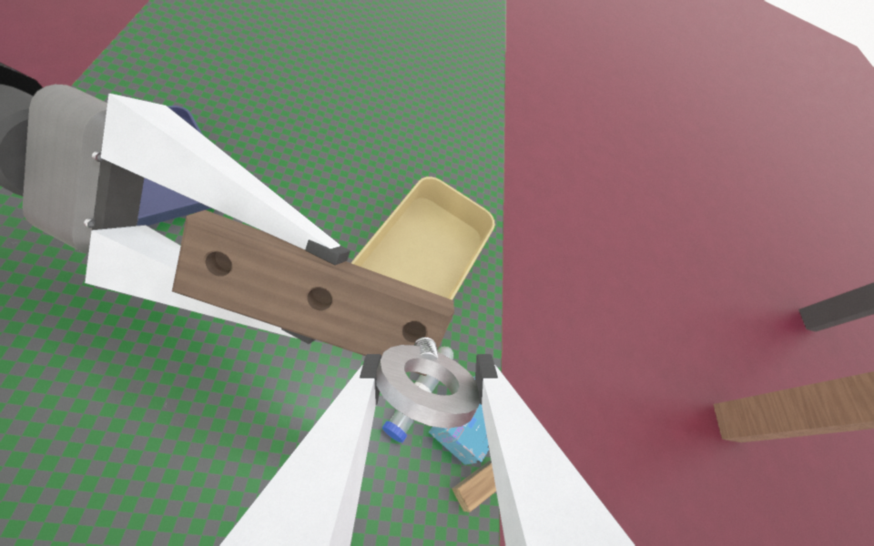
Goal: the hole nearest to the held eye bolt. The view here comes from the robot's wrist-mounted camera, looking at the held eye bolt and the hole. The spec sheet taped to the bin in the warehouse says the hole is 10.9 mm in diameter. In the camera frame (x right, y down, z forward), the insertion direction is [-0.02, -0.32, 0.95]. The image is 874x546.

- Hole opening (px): [414, 332]
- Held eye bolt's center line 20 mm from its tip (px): [427, 374]
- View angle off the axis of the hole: 27°
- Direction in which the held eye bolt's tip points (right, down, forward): [-0.09, -0.32, 0.94]
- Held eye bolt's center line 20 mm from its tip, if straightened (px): [424, 374]
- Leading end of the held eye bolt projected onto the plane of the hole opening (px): [425, 332]
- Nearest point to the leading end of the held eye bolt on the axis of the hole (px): [412, 347]
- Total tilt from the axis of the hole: 4°
